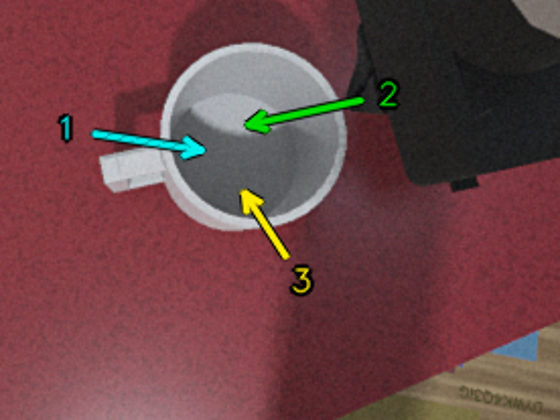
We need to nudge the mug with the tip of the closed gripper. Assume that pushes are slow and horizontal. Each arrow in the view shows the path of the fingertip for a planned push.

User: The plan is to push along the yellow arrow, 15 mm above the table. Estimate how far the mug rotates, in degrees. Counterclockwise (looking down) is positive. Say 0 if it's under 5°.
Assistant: 0
